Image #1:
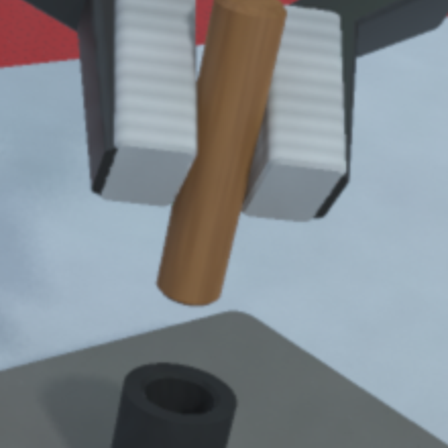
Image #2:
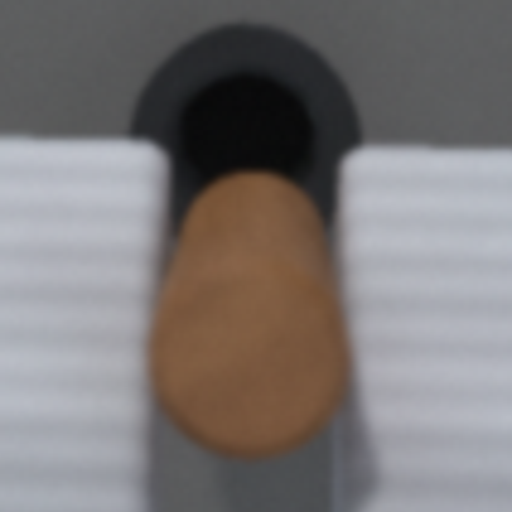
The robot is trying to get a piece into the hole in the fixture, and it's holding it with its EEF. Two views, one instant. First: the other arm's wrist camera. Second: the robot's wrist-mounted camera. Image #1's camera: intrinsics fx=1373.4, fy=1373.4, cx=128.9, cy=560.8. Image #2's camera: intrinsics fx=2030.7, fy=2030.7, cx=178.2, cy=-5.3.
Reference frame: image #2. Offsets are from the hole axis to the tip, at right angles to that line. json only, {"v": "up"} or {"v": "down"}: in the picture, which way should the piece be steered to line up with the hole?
{"v": "up"}
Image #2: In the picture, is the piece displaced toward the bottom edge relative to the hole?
Yes
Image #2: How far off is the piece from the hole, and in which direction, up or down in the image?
4.8 mm down
